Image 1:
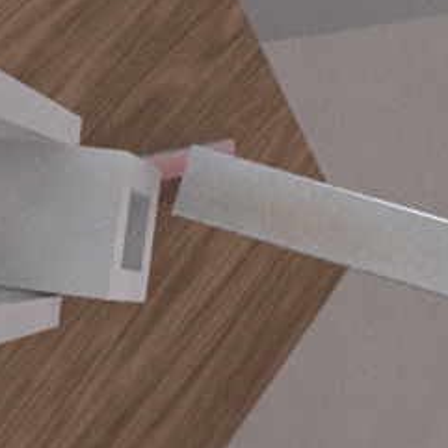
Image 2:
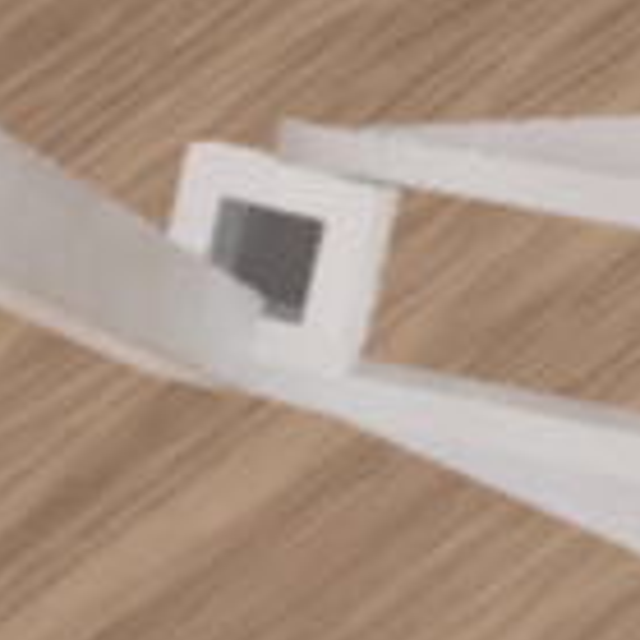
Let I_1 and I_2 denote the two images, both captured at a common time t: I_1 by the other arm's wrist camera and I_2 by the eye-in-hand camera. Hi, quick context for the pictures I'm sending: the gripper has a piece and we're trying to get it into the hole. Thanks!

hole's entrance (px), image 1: (136, 231)
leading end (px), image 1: (185, 181)
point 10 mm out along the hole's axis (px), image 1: (207, 239)
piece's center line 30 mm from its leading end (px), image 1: (393, 243)
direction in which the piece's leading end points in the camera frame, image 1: [-0.95, -0.29, 0.07]
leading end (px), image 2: (206, 333)
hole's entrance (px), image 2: (261, 260)
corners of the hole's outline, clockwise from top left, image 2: (221, 194), (326, 220), (301, 326), (196, 300)
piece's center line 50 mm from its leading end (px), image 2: (50, 250)
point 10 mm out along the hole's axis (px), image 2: (245, 264)
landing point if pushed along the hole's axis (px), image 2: (215, 330)
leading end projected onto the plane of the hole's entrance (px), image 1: (148, 177)

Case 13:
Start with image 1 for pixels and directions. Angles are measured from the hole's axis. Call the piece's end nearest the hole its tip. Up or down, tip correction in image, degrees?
Down 10°

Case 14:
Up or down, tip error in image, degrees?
Up 10°

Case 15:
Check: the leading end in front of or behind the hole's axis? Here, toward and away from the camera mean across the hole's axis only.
behind

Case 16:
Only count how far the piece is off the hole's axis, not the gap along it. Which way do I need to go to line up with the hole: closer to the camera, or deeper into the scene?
Closer to the camera.

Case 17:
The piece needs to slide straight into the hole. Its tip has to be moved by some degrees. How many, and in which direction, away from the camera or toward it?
7 degrees, away from the camera.

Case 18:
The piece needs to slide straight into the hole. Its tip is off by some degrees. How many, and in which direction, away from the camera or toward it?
7 degrees, toward the camera.
